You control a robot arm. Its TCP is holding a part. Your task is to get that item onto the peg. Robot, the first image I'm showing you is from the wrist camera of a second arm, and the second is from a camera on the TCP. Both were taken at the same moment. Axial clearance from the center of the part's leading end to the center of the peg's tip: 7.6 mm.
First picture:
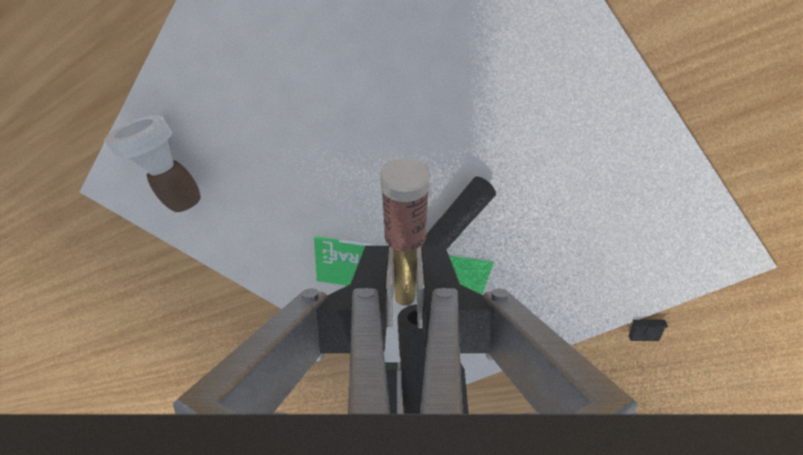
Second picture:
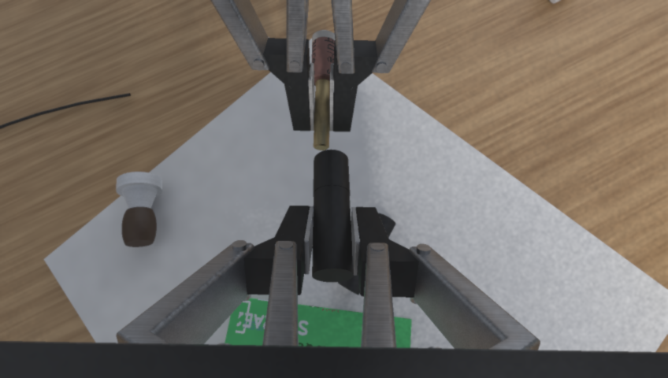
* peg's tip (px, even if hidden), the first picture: (405, 297)
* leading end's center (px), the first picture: (418, 317)
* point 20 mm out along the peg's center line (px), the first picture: (405, 323)
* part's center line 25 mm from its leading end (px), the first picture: (419, 362)
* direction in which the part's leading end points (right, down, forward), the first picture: [-0.03, -0.87, -0.49]
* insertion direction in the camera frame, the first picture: [0.00, -0.66, -0.75]
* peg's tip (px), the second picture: (321, 148)
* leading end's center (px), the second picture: (331, 160)
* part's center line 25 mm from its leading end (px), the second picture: (331, 205)
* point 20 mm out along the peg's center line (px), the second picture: (319, 187)
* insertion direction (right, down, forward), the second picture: [0.02, -0.97, 0.24]
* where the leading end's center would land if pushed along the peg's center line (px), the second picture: (331, 145)
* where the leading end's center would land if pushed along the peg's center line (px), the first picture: (418, 307)

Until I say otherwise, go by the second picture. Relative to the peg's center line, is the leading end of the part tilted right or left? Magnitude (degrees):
1° left

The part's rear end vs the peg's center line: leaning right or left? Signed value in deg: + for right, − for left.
+1

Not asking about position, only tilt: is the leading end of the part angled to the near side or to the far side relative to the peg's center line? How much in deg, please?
19° to the far side

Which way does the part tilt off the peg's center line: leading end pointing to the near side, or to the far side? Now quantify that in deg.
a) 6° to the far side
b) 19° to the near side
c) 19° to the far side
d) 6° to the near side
c

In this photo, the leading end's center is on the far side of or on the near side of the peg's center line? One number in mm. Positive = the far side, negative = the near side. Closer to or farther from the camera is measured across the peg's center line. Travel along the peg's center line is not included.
-4.3

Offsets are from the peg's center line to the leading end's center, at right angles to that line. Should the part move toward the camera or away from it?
away
